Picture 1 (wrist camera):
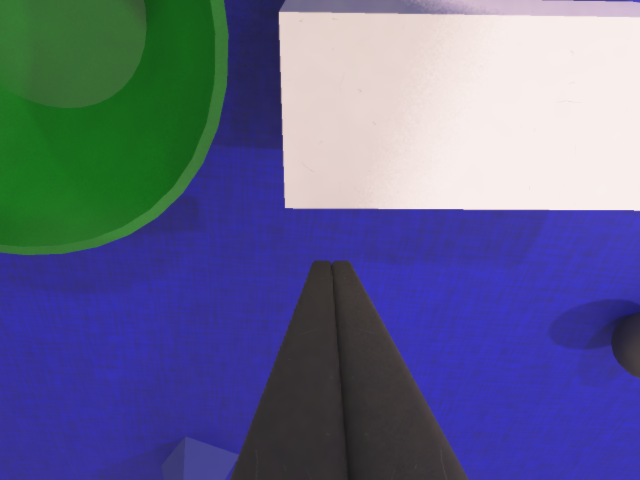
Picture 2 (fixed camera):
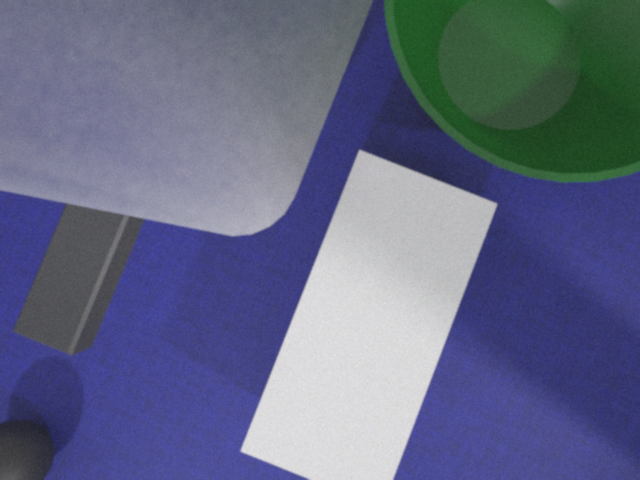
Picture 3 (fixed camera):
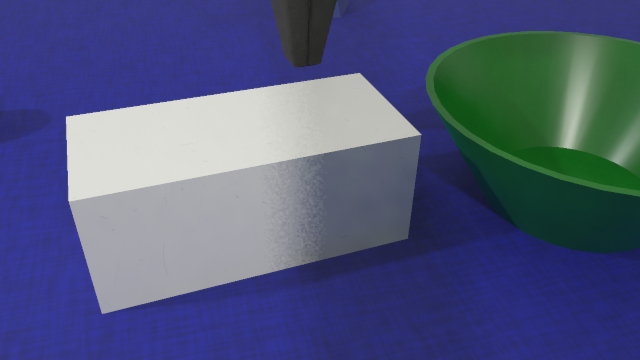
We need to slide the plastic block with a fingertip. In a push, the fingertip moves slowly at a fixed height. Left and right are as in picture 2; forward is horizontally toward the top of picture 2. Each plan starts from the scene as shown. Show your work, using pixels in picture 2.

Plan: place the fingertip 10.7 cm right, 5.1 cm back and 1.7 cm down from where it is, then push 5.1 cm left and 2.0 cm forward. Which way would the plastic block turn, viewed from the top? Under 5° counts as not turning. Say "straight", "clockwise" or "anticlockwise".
Center of mass: [362, 315]
Path: [508, 280] to [396, 237]
Looking along the push, its line passes 3.9 cm right of the center of mass.
Pushing on the right turns it counterclockwise.
Answer: anticlockwise

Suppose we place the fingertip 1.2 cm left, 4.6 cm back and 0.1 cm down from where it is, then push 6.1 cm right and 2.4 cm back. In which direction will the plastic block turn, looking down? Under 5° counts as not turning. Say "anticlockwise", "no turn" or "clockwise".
Center of mass: [362, 315]
Path: [241, 271] to [388, 330]
The line of the push goes through the center of mass.
That leaves almost no lever to turn it.
Answer: no turn
